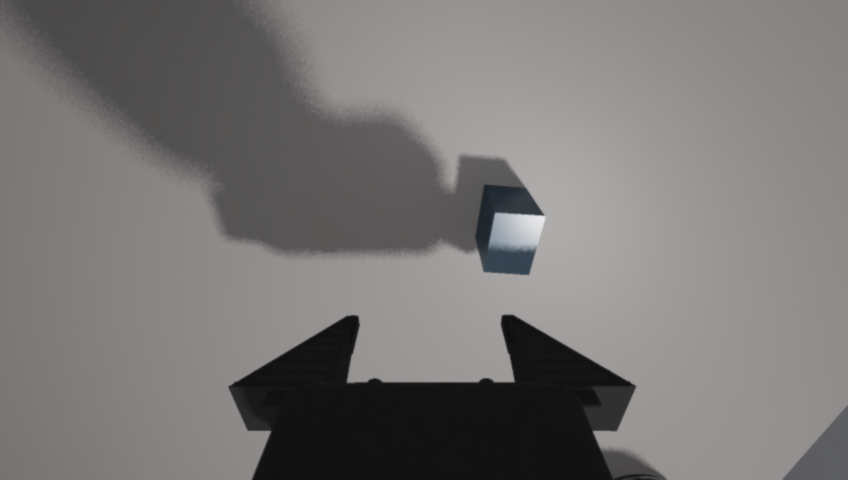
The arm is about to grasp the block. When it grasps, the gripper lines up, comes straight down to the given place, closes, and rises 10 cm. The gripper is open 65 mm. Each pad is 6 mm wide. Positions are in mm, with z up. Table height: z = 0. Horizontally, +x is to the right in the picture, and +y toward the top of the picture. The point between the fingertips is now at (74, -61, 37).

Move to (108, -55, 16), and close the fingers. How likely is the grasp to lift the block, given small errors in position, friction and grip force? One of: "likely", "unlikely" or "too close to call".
unlikely

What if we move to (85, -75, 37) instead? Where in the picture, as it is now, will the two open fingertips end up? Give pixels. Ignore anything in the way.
(385, 342) and (521, 341)

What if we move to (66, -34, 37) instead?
(334, 271) and (488, 270)

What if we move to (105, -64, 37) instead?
(427, 324) and (568, 323)
